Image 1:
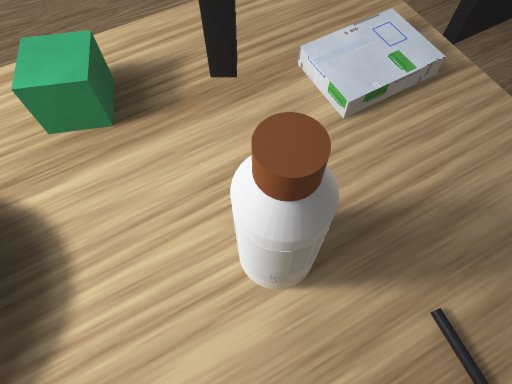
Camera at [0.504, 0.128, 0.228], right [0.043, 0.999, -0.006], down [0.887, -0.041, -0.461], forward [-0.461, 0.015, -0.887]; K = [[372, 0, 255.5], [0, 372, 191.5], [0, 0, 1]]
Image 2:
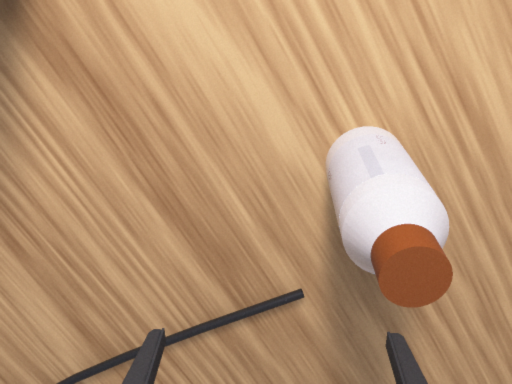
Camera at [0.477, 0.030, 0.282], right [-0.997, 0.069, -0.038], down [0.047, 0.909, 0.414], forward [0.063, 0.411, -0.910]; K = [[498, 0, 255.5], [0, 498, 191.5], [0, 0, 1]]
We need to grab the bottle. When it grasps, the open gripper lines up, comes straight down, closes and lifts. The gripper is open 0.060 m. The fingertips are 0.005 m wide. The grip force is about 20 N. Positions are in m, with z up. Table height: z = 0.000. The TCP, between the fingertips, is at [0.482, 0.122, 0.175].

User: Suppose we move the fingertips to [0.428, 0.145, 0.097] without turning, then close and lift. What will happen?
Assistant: It's held firmly, and lifts cleanly.

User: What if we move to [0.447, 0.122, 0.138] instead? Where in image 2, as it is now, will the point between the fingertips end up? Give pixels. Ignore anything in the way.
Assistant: [381, 258]

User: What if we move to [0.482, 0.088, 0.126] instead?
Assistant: [269, 154]

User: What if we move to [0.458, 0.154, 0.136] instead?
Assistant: [346, 332]

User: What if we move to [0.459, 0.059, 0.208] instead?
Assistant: [403, 160]
